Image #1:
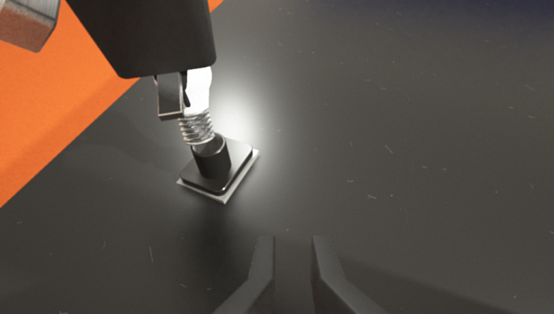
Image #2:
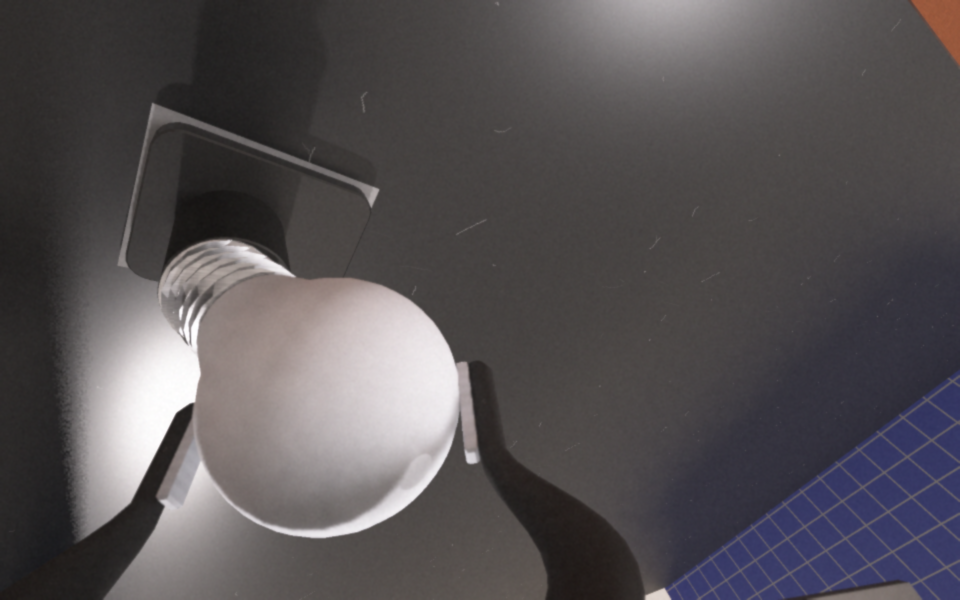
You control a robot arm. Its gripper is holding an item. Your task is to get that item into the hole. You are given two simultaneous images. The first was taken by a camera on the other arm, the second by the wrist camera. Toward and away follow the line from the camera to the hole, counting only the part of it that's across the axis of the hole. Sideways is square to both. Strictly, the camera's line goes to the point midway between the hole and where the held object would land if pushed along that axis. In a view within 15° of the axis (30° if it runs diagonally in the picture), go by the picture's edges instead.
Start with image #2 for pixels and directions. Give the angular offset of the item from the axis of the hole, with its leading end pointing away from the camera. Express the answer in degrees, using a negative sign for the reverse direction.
11

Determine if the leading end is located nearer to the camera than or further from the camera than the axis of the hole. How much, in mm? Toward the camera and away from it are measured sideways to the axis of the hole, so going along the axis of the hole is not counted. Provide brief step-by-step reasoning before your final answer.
Image #2: leading end at (217,287), hole at (230,289)
Image #1: leading end at (199,139), hole at (207,143)
Let g be the gap along the axis, d the offset away from image #2's camera, and s the offset to the right in image #2
s ≈ -2.8 mm
In image #2 it looks -0.6 mm out along the axis: 0.54 g + 0.84 d + 0.02 s = -0.6
In image #1 it looks 4.8 mm out along the axis: 0.74 g - 0.38 d + 0.55 s = 4.8
Solving: g = 6.2 mm, d = -4.6 mm
So: Nearer, 4.6 mm

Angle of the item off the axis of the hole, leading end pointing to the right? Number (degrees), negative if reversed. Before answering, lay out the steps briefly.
Leading end at (217,287)
50 mm back along its center line: (327,389)
If it were straight, that would be at (208,455)
The difference has a component of 117.0 px to the right
At about 6.54 px/mm, that's 117.0 / 6.54 = 17.9 mm
Its back end leans asin(17.9 / 50) = 21° that way, so its leading end points to the left
So: -21
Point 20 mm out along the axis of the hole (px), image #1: (202,125)
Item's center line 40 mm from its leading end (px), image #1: (187,92)
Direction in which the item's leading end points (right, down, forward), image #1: [0.13, 0.90, 0.41]
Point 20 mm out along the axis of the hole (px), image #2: (229,337)
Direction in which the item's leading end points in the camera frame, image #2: [-0.73, -0.38, 0.57]
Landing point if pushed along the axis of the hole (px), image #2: (218,274)
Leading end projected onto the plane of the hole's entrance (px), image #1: (201,144)
